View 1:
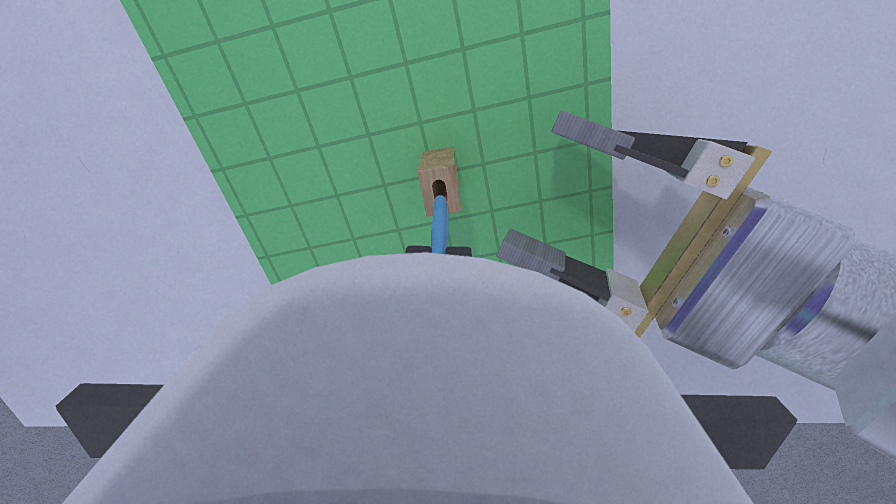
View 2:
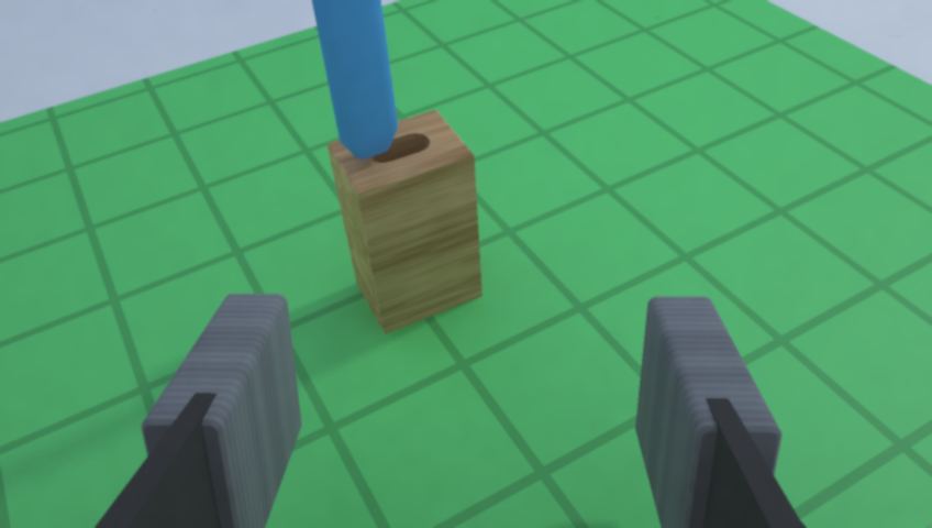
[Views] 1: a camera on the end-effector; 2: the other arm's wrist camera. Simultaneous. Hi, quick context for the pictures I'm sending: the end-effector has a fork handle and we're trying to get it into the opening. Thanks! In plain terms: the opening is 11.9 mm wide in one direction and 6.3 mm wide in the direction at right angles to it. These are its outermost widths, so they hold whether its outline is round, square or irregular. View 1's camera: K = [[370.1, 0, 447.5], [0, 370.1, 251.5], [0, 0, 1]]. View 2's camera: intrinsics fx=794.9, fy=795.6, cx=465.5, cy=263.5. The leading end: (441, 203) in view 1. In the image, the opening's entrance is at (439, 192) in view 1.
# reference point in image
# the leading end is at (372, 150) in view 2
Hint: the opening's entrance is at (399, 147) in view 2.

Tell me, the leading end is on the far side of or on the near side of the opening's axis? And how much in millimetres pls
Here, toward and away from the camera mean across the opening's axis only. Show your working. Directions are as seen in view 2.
View 2: leading end at (372, 150), opening at (399, 147)
View 1: leading end at (441, 203), opening at (439, 192)
Let g be the gap along the axis, d the offset away from view 2's camera, and s the offset to the right in view 2
s ≈ -4.9 mm
In view 2 it looks 0.0 mm out along the axis: 0.81 g + 0.58 d + 0.01 s = 0.0
In view 1 it looks 1.2 mm across the axis (right is positive): -1.0 d + 0.06 s = 1.2
Solving: g = 1.1 mm, d = -1.5 mm
Answer: near side, 1.5 mm
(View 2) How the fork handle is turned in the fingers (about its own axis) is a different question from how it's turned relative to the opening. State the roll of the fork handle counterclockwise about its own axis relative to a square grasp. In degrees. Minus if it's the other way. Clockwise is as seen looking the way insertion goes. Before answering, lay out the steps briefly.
Across its leading end, its midline runs from (355, 156) to (388, 145)
Square in the fingers, that would run from (354, 154) to (389, 147)
So it's rolled about 13° counterclockwise
Answer: 13
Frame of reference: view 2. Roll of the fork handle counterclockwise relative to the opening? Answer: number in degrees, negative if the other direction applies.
3
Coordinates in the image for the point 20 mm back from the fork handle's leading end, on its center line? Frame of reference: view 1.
(440, 220)
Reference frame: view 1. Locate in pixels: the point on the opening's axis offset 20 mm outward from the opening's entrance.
(438, 208)
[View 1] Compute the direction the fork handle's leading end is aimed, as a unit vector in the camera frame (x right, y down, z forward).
[0.00, -0.47, 0.88]
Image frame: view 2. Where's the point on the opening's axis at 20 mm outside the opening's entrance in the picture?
(385, 49)
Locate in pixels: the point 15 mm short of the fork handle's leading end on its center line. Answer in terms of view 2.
(359, 78)
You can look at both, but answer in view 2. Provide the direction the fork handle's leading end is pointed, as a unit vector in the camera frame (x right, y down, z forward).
[0.05, 0.71, 0.70]
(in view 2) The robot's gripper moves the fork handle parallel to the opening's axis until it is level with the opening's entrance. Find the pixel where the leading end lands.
(372, 156)
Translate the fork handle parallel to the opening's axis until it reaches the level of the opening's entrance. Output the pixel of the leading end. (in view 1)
(441, 202)
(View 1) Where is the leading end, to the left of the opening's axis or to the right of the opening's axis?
right
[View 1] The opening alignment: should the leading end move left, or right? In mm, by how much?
left, 1.2 mm
